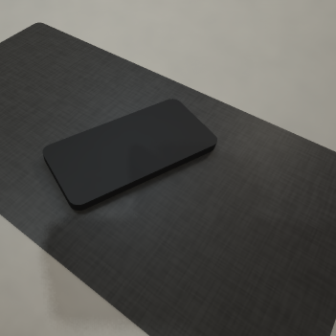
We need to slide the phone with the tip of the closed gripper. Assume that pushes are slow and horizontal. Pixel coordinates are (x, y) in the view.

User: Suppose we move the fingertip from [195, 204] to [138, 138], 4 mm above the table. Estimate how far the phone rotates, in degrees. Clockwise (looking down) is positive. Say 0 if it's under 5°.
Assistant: -27
